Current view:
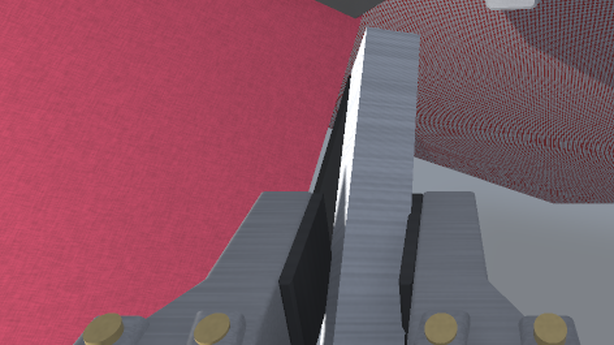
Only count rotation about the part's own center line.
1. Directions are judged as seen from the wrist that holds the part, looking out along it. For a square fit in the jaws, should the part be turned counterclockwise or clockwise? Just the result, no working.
Counterclockwise
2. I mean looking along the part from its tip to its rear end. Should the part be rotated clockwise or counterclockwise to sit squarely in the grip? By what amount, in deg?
18° clockwise
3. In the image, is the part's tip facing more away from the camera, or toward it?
Away
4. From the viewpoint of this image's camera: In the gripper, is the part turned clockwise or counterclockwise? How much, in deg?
18° clockwise
